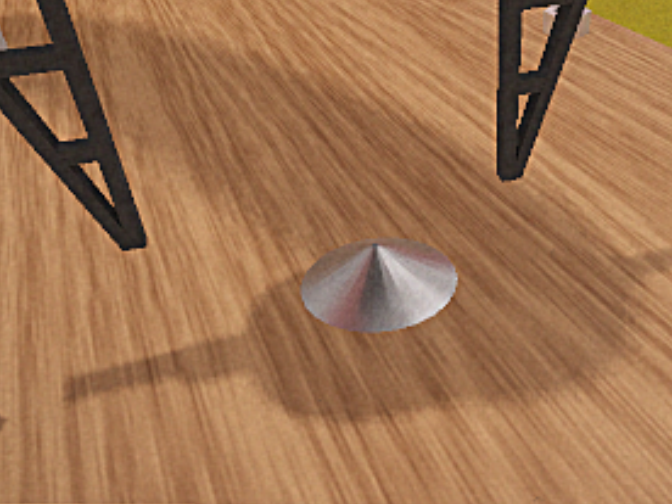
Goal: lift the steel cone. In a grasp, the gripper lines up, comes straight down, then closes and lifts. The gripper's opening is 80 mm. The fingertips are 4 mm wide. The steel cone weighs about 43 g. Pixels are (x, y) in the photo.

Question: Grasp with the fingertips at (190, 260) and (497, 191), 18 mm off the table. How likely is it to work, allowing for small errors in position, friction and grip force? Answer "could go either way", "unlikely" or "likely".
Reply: unlikely
